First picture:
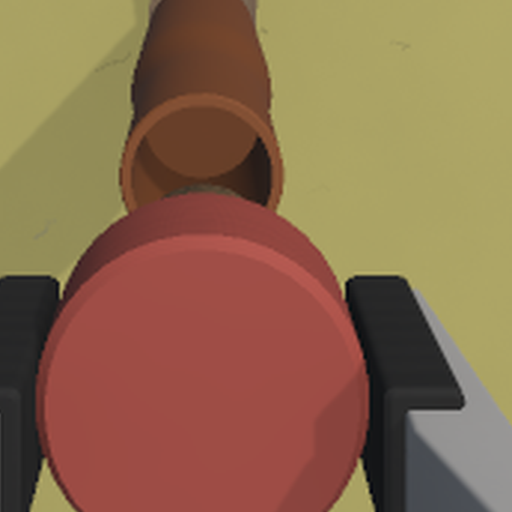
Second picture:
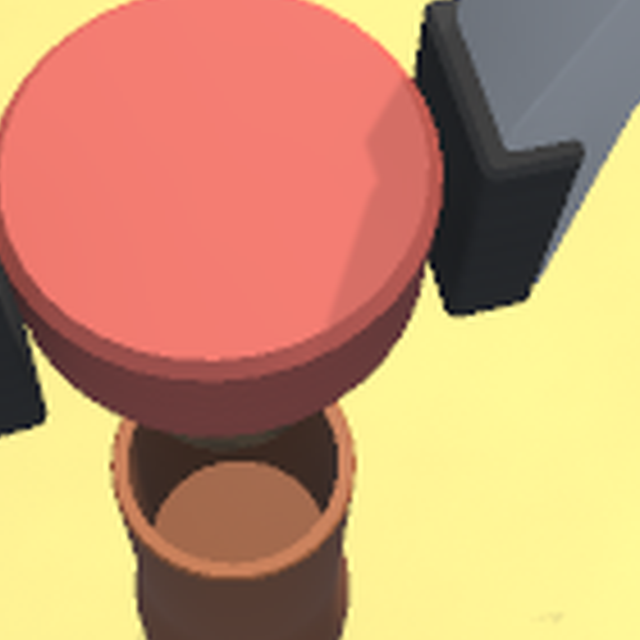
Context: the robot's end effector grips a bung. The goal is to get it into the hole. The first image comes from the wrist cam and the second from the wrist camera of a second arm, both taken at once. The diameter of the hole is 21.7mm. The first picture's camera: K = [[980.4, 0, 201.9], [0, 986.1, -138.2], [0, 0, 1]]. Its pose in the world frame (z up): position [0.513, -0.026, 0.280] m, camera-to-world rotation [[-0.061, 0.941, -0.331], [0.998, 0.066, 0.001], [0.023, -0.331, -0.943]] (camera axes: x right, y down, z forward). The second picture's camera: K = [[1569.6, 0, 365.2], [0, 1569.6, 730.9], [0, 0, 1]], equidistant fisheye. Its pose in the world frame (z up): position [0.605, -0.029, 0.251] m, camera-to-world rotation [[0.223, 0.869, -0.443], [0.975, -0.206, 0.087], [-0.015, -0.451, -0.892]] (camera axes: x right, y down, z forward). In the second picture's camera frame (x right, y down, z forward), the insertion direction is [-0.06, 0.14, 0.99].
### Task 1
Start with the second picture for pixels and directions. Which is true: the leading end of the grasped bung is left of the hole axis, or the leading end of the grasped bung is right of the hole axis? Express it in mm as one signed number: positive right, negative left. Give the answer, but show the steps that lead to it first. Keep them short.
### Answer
Tip at (226, 357), hole at (233, 461)
Gap along the axis ≈ 28.7 mm
Pushed straight in, it lands at (233, 460)
Its miss has a component of 0.7 px right
Scale that way ≈ 9.79 px/mm
Offset = 0.7 / 9.79 = 0.1 mm
Answer: 0.1
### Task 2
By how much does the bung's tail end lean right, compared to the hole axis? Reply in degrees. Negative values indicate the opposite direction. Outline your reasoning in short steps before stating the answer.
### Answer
Tip at (226, 357)
30 mm back along its center line: (215, 195)
If it were straight, that would be at (215, 194)
The difference has a component of 0.5 px left
At about 15.0 px/mm, that's 0.5 / 15.0 = 0.0 mm
Its tail end leans asin(0.0 / 30) = 0° that way
Answer: 0
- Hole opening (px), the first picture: (201, 177)
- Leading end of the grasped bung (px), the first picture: (202, 251)
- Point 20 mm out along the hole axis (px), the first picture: (201, 225)
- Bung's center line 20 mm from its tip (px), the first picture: (202, 329)
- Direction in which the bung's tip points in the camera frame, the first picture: [0.00, 0.00, 1.00]
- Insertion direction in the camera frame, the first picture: [0.00, 0.00, 1.00]
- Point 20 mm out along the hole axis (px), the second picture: (228, 393)
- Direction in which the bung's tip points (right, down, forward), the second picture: [-0.06, 0.14, 0.99]
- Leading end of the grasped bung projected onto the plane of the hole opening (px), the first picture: (202, 177)
